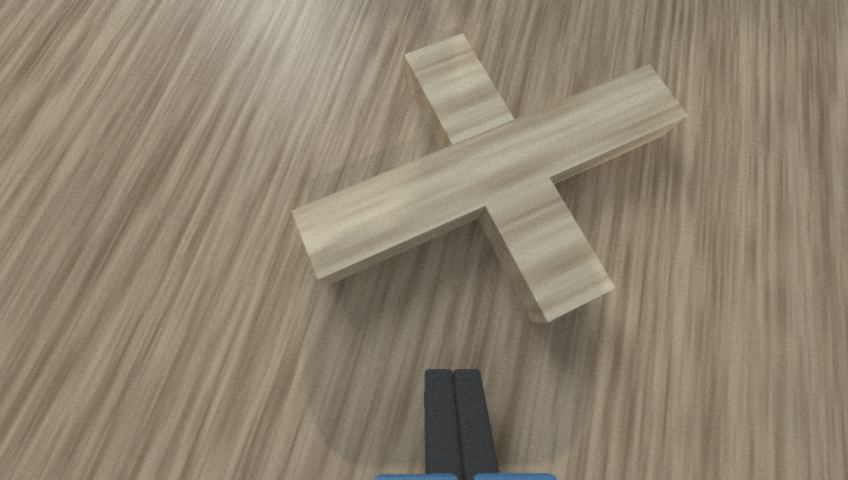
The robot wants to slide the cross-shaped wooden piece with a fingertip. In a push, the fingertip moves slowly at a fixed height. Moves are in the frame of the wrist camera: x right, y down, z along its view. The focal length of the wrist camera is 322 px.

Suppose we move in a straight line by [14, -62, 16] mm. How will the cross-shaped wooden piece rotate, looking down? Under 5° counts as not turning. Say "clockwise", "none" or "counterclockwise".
none

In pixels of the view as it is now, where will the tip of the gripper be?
[489, 179]

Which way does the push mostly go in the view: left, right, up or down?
up
